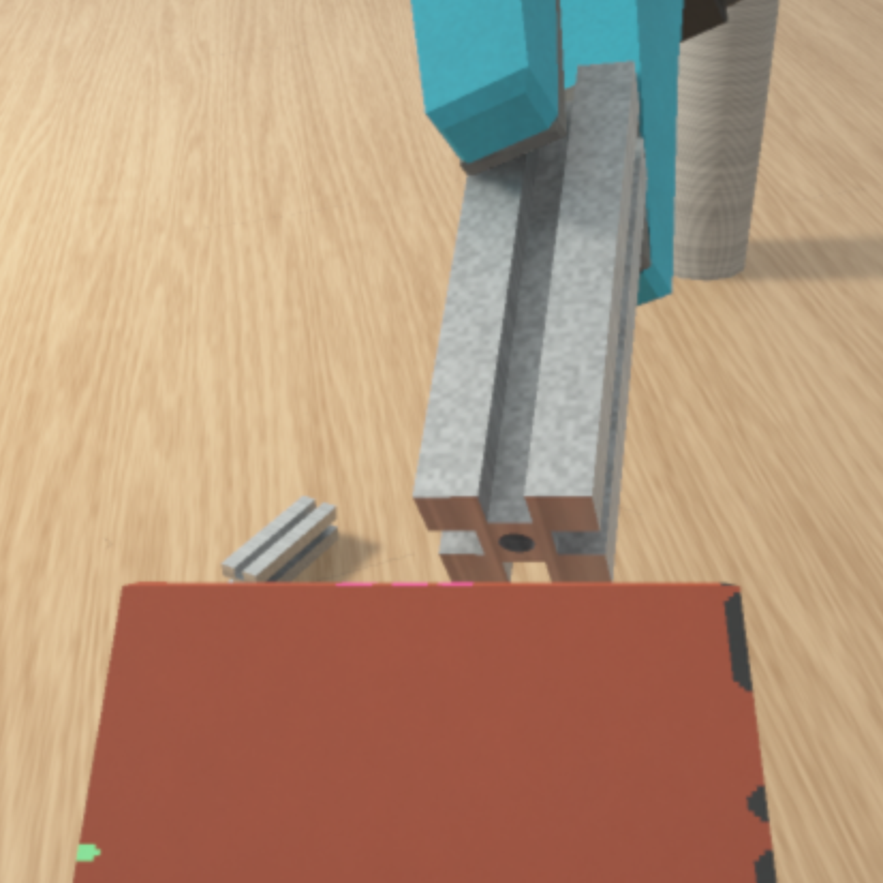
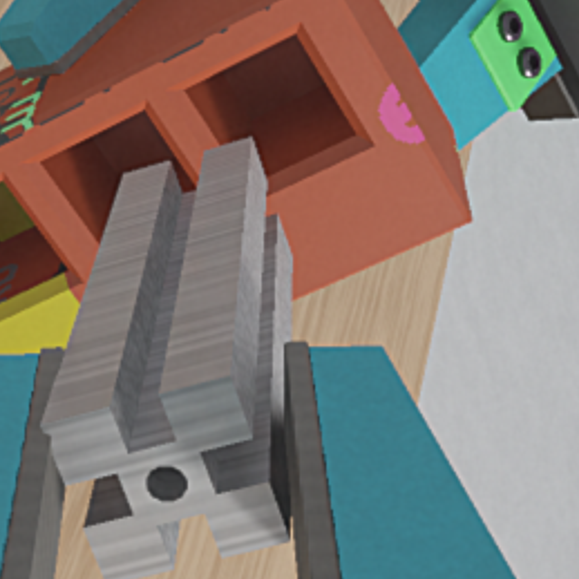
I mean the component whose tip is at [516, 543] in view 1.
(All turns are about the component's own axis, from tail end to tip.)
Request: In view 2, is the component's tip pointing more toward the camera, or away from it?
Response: Away

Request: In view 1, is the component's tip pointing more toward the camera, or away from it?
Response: Toward

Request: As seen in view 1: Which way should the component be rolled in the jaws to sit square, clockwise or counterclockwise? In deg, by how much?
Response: Counterclockwise, 17°

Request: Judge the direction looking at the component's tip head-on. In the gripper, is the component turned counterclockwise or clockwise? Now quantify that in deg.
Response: Clockwise, 17°

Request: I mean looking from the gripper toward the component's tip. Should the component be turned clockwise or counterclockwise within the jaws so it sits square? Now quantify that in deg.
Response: Clockwise, 17°
